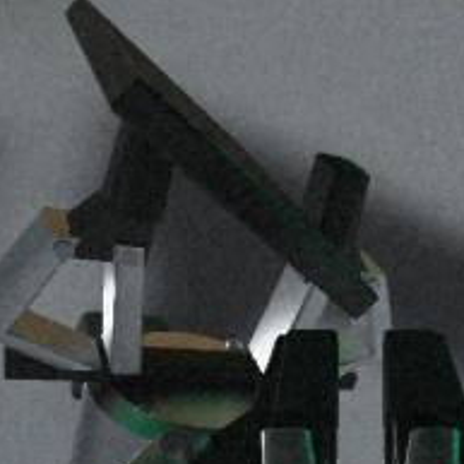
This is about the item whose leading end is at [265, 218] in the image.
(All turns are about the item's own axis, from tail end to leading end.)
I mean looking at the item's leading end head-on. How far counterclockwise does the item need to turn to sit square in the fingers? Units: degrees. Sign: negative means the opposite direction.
31
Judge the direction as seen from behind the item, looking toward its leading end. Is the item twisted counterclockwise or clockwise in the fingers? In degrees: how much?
counterclockwise, 31°
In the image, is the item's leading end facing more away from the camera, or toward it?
toward
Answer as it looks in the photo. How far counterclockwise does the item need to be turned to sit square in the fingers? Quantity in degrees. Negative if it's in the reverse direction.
31
